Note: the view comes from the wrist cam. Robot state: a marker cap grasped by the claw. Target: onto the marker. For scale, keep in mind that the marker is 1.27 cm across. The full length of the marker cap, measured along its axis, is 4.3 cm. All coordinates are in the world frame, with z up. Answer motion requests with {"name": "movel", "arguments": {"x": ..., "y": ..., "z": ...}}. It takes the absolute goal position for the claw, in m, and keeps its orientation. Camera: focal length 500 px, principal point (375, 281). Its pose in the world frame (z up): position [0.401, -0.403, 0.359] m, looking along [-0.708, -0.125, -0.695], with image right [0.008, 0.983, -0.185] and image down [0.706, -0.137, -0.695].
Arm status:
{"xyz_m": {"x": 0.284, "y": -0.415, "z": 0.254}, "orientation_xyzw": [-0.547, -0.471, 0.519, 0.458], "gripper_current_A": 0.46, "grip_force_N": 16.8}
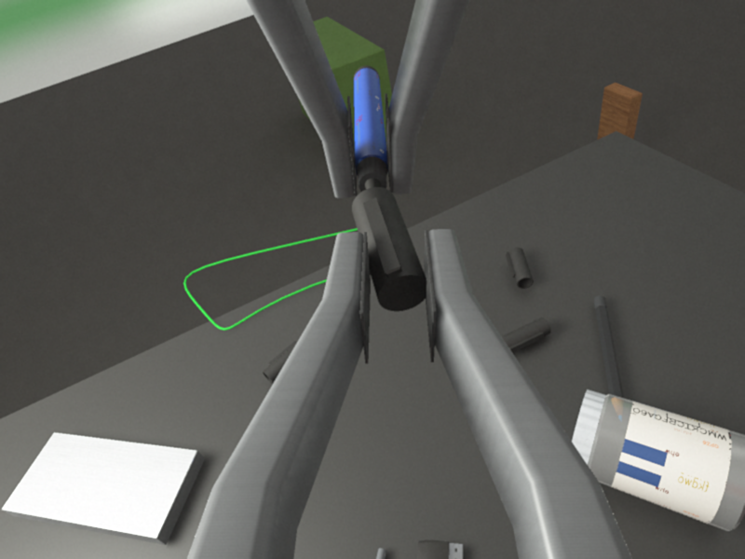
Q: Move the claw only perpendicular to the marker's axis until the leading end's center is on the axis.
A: {"name": "movel", "arguments": {"x": 0.284, "y": -0.416, "z": 0.246}}
